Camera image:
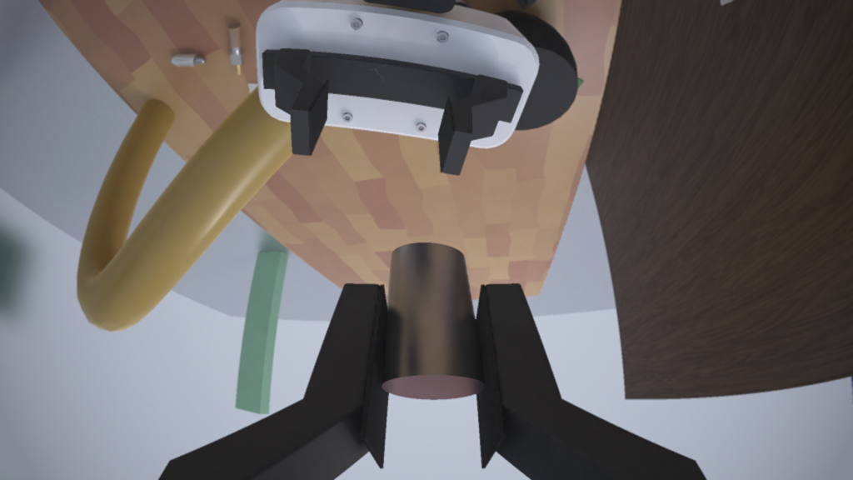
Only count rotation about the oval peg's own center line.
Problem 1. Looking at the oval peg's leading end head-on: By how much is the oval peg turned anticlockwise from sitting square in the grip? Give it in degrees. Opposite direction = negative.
6.5
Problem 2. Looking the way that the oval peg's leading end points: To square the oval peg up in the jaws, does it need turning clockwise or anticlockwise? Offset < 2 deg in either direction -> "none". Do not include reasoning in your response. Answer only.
anticlockwise
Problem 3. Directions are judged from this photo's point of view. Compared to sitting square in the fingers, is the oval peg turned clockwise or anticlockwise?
clockwise
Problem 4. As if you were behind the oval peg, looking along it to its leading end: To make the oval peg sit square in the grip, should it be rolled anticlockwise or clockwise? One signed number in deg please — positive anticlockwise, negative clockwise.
6.5
